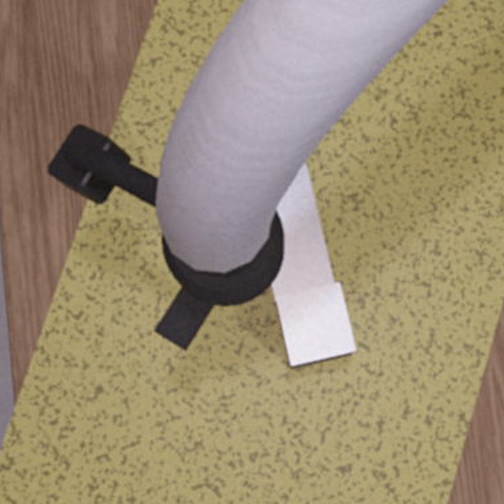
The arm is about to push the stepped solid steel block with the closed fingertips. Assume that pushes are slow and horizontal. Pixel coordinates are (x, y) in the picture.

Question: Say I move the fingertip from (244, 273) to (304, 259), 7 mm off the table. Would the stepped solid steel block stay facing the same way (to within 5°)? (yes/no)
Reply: no
